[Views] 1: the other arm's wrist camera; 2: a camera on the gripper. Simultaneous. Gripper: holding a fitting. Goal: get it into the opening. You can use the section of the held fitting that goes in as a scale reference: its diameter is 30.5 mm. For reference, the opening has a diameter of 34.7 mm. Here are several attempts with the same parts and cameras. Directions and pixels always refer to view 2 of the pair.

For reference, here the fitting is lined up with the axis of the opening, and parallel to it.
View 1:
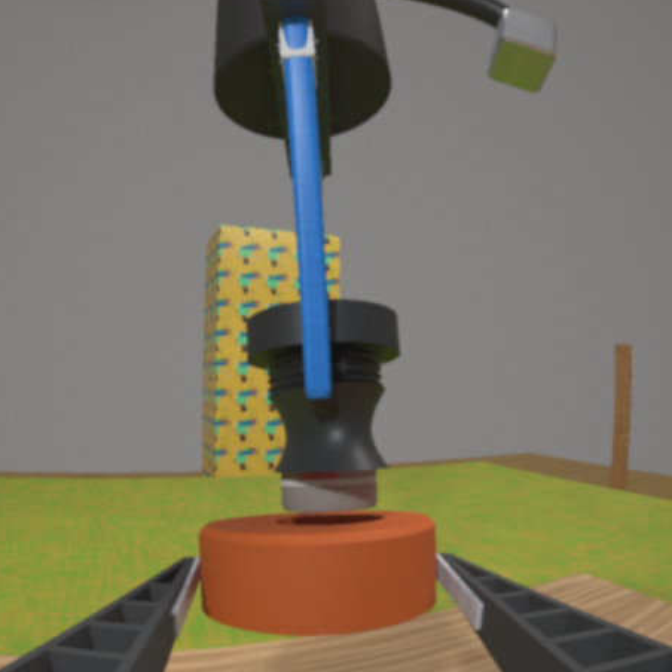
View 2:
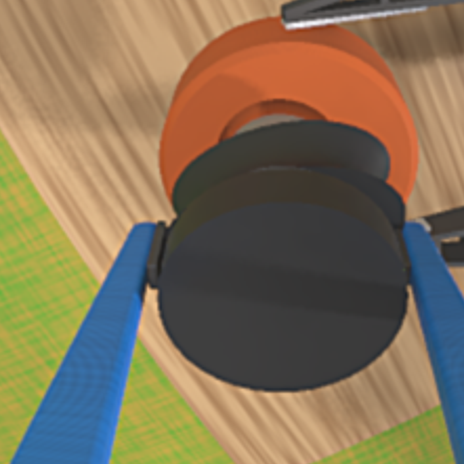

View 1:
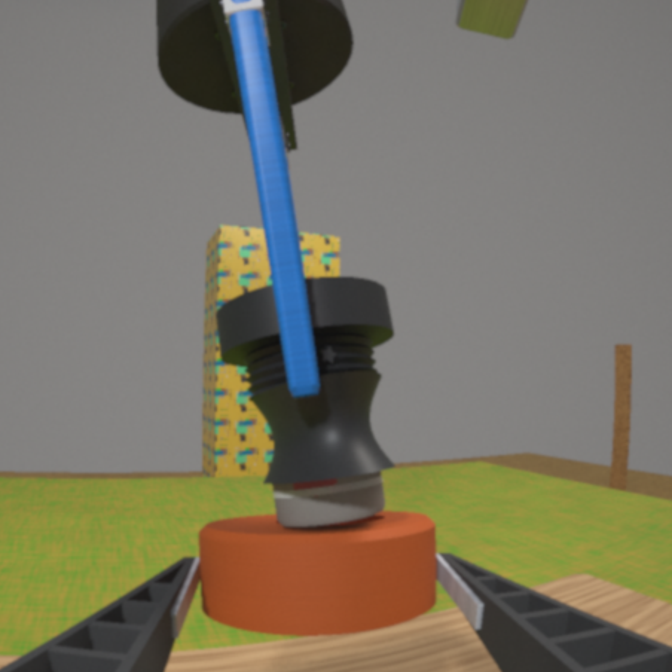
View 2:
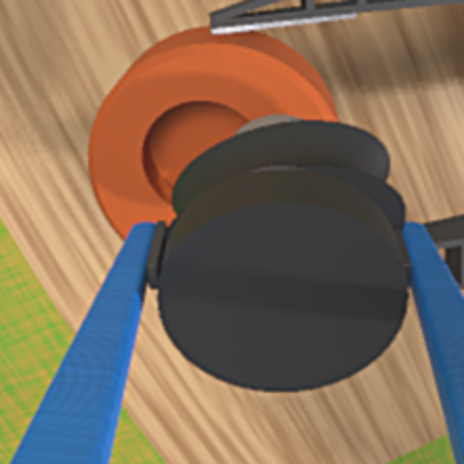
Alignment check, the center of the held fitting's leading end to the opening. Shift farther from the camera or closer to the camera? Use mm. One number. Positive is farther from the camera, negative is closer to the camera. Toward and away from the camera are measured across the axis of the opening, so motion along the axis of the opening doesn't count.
3.9

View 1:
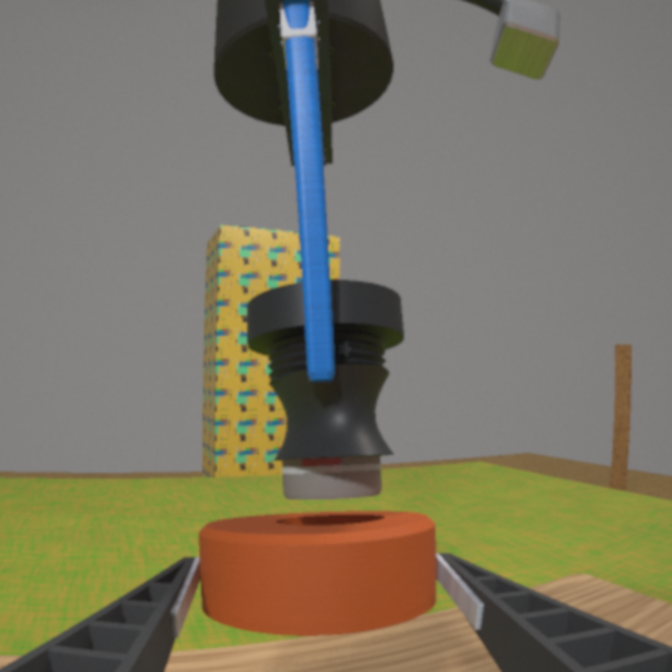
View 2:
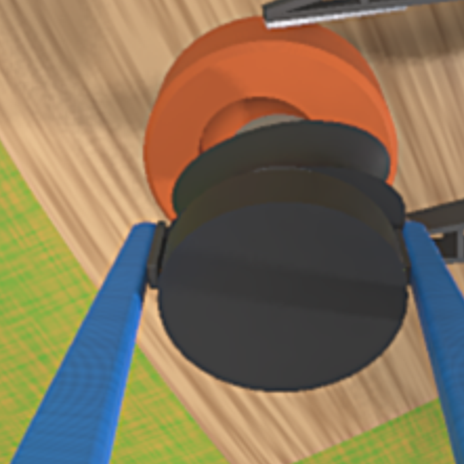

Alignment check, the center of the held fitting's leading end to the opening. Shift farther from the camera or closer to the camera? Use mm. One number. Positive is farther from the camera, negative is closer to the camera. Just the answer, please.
1.0

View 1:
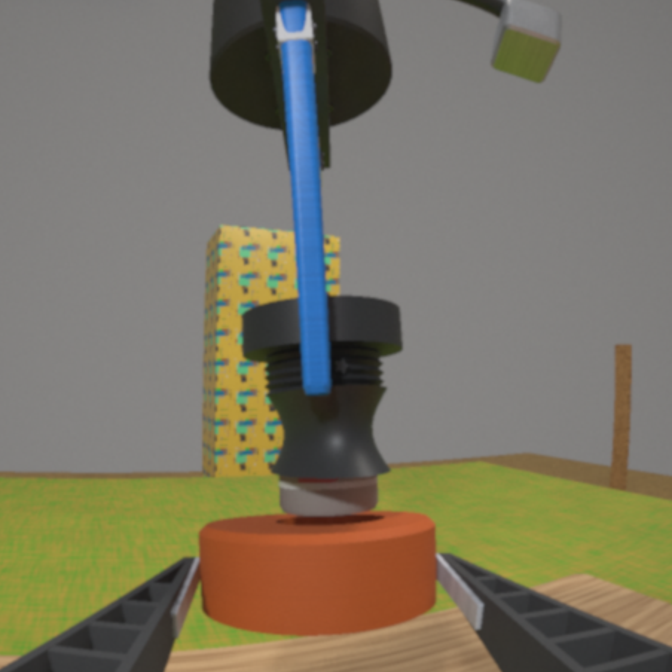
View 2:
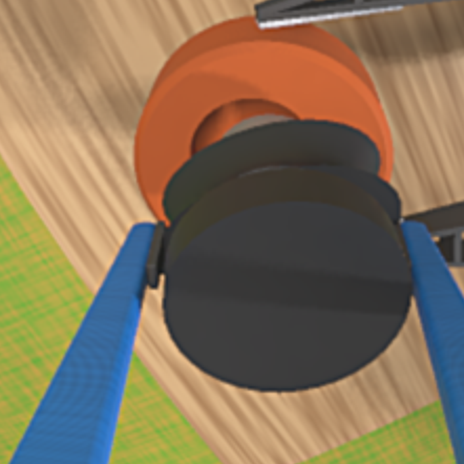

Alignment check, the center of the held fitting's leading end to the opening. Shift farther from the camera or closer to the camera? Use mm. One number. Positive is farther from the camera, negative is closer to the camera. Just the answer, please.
-0.1
